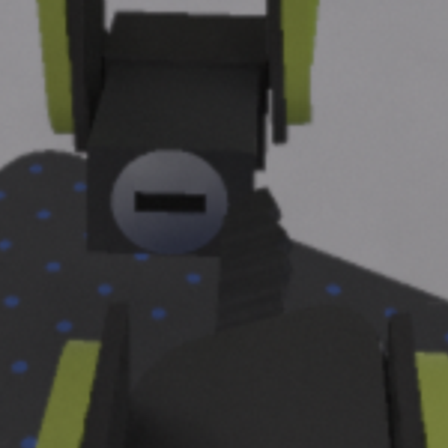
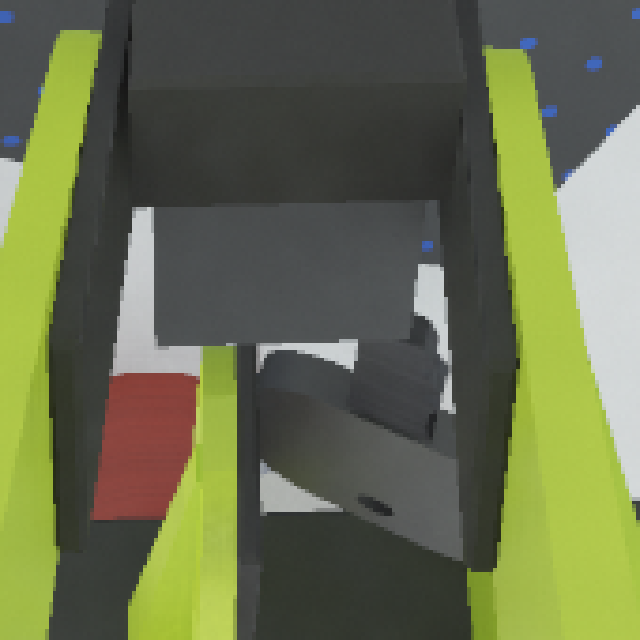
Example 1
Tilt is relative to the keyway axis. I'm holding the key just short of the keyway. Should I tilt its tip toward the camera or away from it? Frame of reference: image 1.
Away from the camera.

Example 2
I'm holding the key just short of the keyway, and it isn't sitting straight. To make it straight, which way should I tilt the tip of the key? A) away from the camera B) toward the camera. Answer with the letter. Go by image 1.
A

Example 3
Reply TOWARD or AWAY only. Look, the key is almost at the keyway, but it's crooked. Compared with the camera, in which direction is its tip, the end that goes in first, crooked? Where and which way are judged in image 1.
TOWARD

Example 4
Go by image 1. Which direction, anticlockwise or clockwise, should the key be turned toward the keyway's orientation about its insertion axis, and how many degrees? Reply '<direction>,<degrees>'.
clockwise,22

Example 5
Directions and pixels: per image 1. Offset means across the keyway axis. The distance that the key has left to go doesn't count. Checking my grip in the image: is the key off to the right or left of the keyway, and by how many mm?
Right, 11 mm

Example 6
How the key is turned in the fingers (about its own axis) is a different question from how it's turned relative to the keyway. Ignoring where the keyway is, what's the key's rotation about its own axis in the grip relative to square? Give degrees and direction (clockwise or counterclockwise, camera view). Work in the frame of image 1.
22° counterclockwise

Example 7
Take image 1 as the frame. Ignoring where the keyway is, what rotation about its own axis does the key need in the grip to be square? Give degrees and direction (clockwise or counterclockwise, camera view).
22° clockwise

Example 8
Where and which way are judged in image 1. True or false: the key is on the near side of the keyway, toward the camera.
True
